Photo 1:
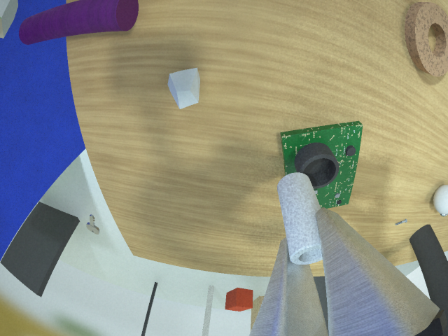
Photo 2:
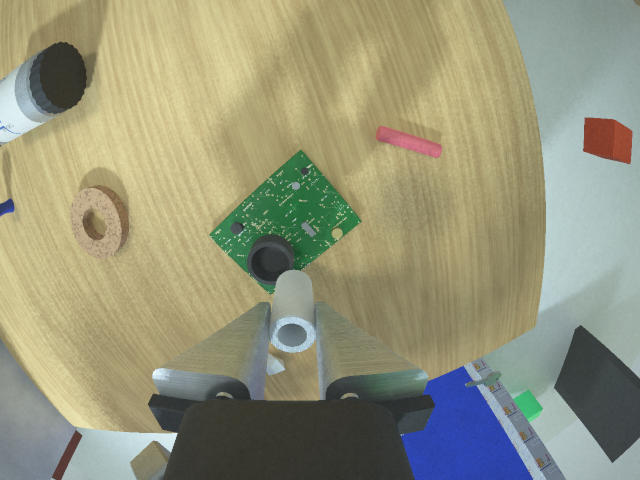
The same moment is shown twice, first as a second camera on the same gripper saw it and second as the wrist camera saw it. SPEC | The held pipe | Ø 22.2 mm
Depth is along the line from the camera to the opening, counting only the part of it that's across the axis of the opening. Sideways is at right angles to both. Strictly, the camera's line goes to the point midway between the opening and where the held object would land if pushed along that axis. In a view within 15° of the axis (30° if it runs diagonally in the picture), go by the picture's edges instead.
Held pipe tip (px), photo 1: [293, 185]
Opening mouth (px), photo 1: [319, 173]
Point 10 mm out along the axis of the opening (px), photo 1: [324, 183]
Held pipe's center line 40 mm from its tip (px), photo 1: [308, 239]
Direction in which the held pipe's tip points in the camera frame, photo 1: [0.05, -0.62, 0.79]
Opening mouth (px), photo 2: [270, 264]
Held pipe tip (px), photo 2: [294, 286]
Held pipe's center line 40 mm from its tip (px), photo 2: [292, 323]
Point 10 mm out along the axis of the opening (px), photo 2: [268, 271]
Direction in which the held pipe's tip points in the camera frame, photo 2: [-0.06, -0.31, 0.95]
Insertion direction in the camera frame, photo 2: [-0.08, -0.34, 0.94]
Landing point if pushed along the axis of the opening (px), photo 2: [294, 282]
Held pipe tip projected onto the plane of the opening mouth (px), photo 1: [292, 180]
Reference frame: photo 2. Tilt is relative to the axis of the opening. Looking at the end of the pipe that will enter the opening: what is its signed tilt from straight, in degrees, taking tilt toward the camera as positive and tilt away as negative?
-2°
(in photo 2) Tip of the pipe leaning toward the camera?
No
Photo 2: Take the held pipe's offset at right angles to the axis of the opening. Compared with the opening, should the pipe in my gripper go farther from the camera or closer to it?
It should go closer to the camera.
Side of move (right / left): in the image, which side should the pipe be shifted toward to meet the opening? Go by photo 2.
Left
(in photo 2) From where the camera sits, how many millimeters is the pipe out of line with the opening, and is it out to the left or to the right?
16.0 mm, to the right
